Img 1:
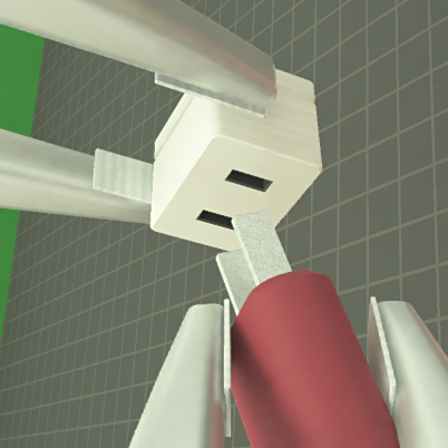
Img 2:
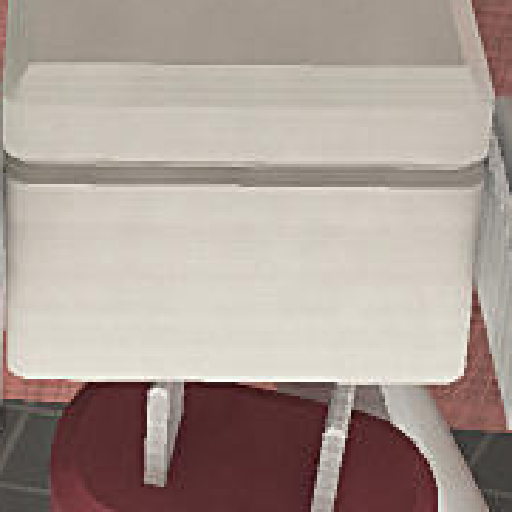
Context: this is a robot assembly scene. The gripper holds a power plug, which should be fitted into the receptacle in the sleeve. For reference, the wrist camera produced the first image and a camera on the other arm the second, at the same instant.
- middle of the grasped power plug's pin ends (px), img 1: [239, 233]
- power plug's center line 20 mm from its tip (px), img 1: [279, 334]

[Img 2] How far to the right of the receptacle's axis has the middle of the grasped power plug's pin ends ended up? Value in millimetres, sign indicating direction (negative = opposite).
2

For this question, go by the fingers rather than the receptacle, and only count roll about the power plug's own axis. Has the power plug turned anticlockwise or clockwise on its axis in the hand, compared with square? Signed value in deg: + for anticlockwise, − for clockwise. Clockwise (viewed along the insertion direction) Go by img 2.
-14
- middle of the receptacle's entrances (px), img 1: [233, 201]

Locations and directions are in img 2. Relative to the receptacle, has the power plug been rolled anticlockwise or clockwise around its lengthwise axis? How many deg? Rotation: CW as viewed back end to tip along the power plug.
14° anticlockwise
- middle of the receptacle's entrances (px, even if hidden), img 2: [228, 274]
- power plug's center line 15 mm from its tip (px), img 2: [244, 466]
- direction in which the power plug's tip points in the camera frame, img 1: [-0.33, -0.81, 0.49]
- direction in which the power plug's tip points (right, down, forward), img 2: [-0.01, -0.66, -0.75]
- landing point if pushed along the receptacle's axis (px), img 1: [238, 194]
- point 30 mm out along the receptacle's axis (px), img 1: [236, 343]
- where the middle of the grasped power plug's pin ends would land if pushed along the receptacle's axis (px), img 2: [260, 274]
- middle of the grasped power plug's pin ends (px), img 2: [255, 373]
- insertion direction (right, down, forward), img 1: [-0.03, -0.76, 0.65]

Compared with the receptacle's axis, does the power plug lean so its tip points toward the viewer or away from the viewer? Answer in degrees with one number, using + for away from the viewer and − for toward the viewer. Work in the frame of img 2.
-20

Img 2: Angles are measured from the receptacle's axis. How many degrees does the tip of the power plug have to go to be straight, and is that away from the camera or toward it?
20°, away from the camera

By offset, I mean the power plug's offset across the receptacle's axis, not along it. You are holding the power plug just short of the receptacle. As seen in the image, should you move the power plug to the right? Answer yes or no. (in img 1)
No

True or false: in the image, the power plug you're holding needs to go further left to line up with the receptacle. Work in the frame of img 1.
True

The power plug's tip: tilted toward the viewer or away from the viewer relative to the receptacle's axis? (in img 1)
toward
